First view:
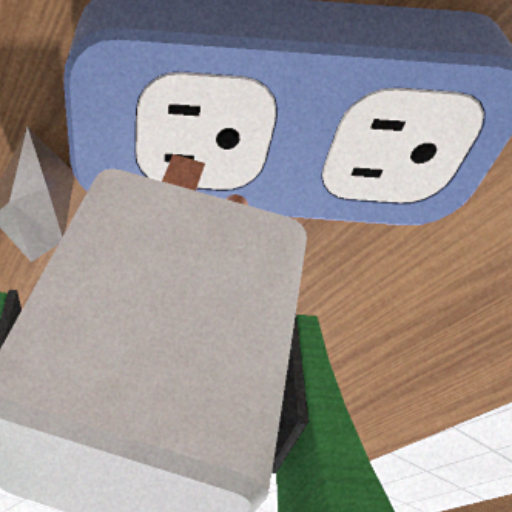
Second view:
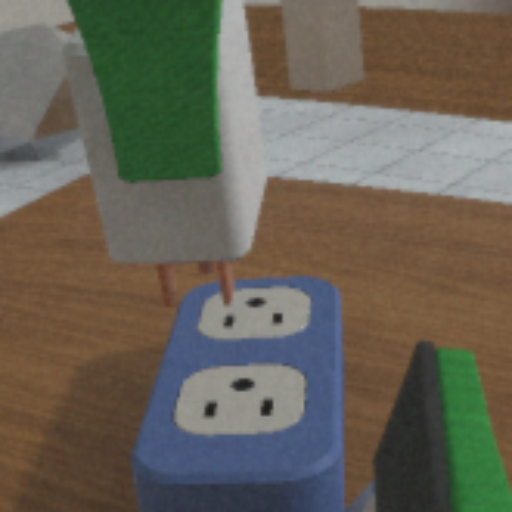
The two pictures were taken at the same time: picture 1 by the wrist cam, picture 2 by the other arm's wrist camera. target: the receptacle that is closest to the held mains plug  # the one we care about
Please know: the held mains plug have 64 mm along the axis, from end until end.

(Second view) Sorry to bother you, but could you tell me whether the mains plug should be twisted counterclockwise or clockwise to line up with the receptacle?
Counterclockwise

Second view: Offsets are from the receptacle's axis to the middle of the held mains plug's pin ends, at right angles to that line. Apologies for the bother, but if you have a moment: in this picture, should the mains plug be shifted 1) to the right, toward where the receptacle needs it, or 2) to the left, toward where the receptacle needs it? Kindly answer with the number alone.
1

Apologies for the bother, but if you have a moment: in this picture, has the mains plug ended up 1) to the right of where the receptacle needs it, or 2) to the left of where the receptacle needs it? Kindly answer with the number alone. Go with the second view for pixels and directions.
2

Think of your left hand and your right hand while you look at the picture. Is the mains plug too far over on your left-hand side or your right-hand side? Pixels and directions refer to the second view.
It's too far over on the left-hand side.

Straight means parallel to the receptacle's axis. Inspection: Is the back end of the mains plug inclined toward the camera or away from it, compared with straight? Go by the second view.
The back end is inclined 12° toward the camera.

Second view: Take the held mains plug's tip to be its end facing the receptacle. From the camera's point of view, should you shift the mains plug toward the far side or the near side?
The near side

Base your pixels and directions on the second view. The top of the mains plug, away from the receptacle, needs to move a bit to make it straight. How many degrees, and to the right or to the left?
2° to the right
